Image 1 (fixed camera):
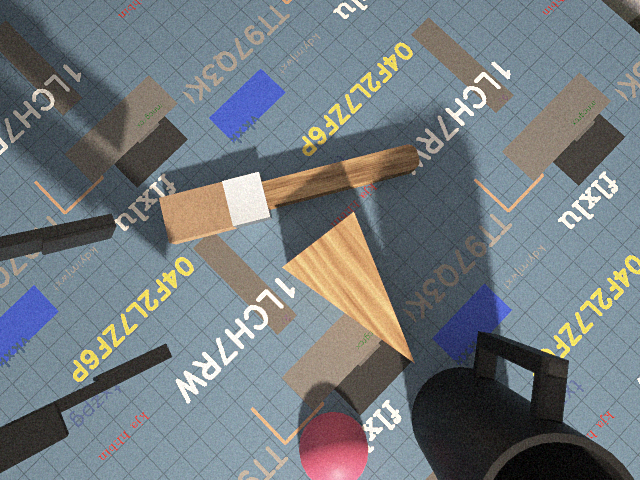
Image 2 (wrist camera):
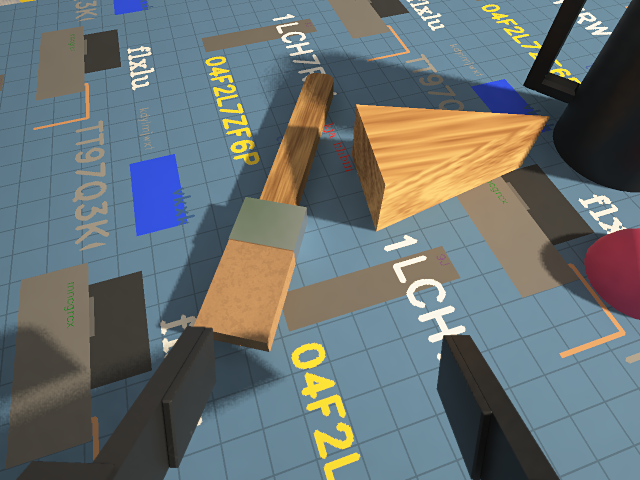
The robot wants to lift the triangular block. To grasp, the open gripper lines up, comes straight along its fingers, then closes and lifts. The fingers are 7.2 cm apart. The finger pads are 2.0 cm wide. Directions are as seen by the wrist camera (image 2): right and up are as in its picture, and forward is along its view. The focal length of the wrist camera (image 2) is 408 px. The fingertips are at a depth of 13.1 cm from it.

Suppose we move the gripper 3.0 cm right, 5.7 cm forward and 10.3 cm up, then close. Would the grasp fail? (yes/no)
yes

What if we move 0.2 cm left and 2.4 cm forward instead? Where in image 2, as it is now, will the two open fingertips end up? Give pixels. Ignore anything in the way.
[225, 336] and [414, 342]

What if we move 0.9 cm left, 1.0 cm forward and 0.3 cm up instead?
[196, 336] and [403, 343]

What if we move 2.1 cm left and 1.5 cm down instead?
[150, 400] and [374, 408]

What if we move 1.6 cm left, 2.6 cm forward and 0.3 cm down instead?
[192, 344] and [378, 350]

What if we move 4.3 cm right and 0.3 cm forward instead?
[348, 352] and [569, 359]

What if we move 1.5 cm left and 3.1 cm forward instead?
[197, 333] and [378, 338]

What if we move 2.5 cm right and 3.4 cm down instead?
[291, 458] and [516, 467]

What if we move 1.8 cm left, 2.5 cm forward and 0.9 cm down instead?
[184, 359] and [372, 365]
